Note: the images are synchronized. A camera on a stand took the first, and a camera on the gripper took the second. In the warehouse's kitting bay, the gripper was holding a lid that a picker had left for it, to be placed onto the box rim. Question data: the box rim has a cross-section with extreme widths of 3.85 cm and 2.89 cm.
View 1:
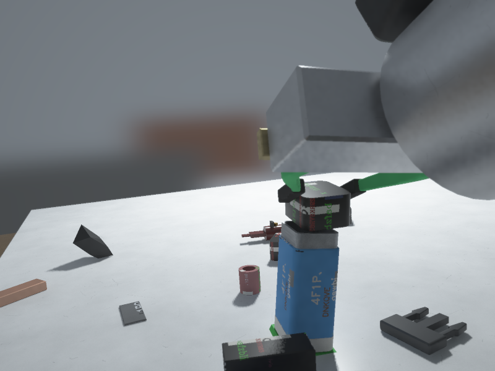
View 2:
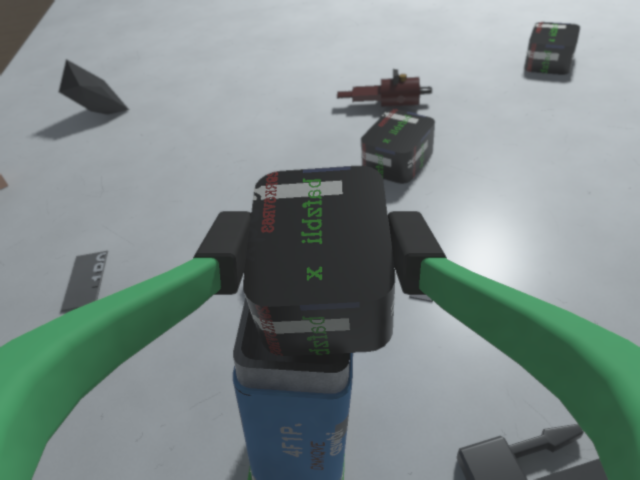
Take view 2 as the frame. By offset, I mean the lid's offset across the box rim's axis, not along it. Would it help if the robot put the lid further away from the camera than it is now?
No
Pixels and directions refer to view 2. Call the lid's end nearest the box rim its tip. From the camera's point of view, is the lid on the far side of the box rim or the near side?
The far side
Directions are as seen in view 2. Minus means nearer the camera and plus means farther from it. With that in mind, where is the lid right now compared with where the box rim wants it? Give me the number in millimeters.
+5.3 mm
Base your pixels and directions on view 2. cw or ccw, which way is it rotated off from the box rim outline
ccw
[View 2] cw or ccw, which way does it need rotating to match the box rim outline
cw
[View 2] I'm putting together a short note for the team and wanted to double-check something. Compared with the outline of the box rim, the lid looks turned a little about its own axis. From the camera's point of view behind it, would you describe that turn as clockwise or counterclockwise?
Counterclockwise
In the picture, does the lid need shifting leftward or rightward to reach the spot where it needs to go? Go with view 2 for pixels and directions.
It needs shifting leftward.
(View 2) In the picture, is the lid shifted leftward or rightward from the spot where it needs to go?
It's shifted rightward.
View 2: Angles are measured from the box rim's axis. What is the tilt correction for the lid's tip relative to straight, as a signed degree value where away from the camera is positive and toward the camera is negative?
-5°
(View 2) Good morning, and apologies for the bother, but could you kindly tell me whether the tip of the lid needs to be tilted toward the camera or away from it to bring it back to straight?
Toward
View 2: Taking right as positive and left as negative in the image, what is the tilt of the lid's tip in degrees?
6°
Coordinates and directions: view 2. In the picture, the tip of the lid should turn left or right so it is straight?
left
